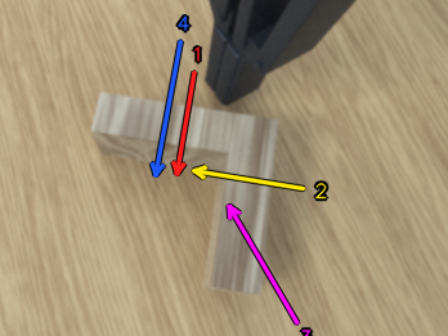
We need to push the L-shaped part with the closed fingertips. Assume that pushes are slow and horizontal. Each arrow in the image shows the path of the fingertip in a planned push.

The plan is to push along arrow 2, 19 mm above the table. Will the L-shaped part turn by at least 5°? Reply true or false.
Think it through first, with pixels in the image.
The push goes from (303, 188) to (194, 170).
In the image, it goes mostly left.
The center of mass is at (204, 173).
The push's line passes through the center of mass.
Pushing left, through the center of mass, slides it with almost no turn.
Answer: false
